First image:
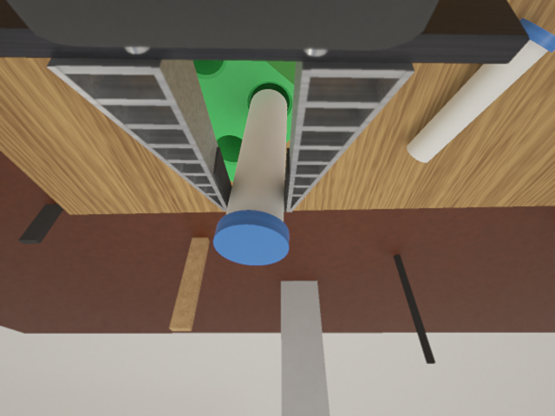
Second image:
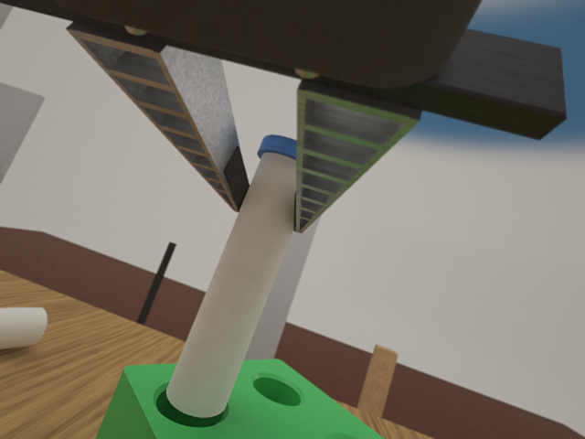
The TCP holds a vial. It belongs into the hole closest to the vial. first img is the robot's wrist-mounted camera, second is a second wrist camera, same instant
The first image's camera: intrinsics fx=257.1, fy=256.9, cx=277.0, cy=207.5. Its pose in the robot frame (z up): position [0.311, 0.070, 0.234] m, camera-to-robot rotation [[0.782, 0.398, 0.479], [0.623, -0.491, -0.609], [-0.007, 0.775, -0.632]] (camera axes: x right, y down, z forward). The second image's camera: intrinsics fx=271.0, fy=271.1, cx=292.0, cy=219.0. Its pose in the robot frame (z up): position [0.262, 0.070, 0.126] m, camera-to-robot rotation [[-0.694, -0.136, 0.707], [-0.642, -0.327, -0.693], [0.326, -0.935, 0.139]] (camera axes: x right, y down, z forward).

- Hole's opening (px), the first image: (269, 104)
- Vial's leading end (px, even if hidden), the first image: (268, 106)
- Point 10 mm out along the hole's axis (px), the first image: (269, 111)
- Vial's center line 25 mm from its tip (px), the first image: (266, 125)
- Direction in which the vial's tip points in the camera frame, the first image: [0.04, -0.76, 0.65]
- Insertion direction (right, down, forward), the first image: [0.01, -0.77, 0.63]
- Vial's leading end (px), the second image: (196, 397)
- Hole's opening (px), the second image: (192, 400)
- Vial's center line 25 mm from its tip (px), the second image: (218, 343)
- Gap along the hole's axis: 0.7 mm
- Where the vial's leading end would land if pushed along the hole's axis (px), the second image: (196, 399)
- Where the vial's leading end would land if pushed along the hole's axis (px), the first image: (268, 106)
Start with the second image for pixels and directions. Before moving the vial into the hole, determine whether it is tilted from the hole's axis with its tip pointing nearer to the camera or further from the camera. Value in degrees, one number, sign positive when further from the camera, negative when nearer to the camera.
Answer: 2
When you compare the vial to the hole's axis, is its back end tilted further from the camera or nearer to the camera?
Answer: Nearer
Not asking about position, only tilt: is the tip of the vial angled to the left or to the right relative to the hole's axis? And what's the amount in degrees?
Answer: 2° left
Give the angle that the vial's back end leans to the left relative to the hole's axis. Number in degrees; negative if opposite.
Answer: -2
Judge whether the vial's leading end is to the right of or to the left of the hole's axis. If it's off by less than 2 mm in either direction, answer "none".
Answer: none
